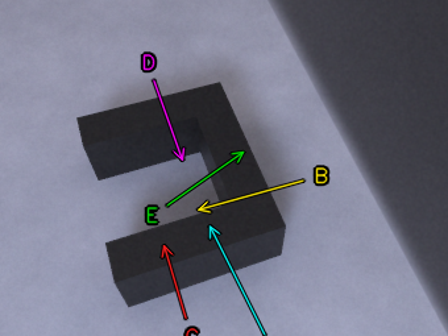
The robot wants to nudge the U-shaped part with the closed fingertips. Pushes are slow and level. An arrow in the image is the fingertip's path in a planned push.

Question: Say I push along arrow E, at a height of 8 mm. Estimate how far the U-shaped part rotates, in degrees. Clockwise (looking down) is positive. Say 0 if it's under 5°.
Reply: 0
